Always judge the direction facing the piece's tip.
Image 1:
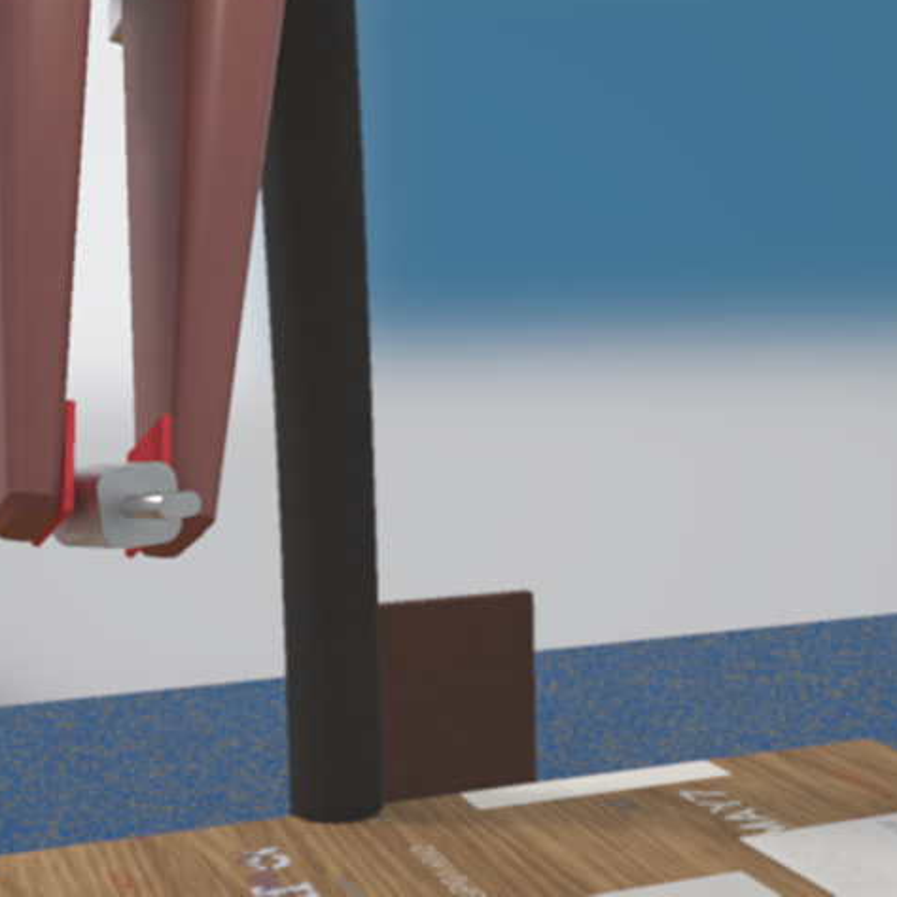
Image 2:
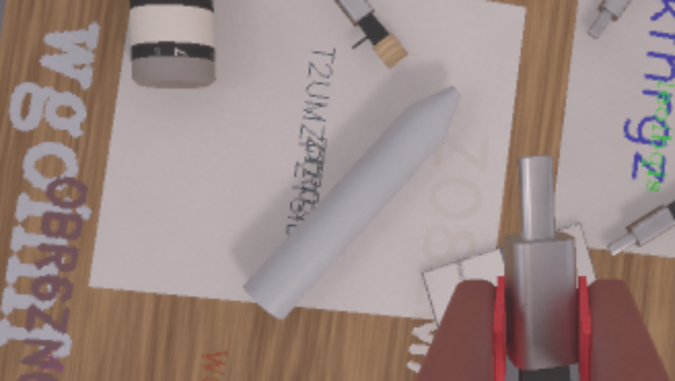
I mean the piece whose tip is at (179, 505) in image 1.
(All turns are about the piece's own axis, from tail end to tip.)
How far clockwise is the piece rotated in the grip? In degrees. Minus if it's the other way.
-15
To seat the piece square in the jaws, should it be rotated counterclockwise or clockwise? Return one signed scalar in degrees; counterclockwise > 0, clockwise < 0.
-15
